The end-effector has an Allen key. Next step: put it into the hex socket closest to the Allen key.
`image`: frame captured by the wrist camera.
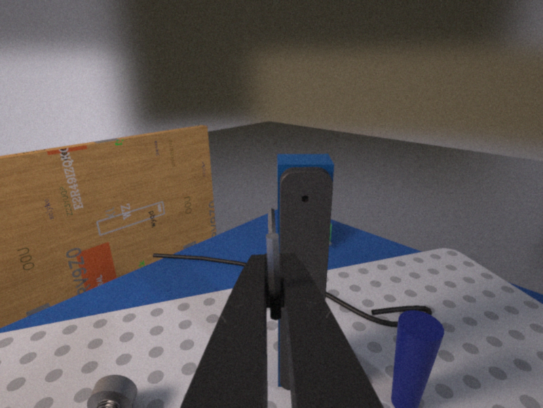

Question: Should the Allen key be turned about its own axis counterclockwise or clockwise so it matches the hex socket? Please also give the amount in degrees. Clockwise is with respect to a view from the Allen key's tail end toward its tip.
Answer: Unclear from this view: probably between 31 degrees clockwise and 4 degrees counterclockwise. I'd look again from closer, or from another side.
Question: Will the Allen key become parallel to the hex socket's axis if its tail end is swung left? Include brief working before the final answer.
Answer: Tip at [271, 210]
50 mm back along its center line: [273, 262]
If it were straight, that would be at [269, 261]
The difference has a component of 4.0 px right
At about 2.49 px/mm, that's 4.0 / 2.49 = 1.6 mm
Its tail end leans asin(1.6 / 50) = 2° that way, so its tip points left
Answer: yes
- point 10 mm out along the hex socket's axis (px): [306, 205]
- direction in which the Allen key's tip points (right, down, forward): [-0.02, -0.39, 0.92]
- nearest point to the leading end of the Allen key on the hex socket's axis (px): [306, 207]
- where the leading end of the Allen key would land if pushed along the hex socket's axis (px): [271, 202]
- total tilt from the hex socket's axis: 2 degrees
